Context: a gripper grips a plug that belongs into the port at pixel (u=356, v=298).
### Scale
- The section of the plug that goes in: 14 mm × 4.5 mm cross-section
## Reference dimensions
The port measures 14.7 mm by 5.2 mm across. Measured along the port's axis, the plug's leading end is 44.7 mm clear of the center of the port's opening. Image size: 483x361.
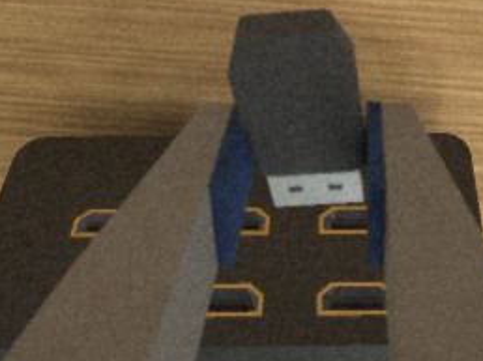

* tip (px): (319, 193)
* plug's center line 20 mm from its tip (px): (301, 105)
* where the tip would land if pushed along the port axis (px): (327, 310)
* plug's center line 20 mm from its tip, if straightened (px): (314, 116)

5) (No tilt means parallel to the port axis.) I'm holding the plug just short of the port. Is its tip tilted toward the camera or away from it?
Toward the camera.

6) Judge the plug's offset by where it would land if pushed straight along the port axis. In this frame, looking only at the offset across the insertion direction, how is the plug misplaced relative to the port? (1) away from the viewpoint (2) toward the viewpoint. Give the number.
2

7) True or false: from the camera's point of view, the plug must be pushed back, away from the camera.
True

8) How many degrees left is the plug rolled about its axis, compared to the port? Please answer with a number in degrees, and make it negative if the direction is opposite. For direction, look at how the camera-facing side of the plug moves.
0.7

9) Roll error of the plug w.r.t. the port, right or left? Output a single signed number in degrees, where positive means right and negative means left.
-0.7

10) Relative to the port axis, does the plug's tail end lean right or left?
left

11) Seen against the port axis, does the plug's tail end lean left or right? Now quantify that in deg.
5.5° left

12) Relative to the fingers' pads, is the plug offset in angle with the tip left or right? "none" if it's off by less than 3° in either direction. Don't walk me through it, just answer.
right
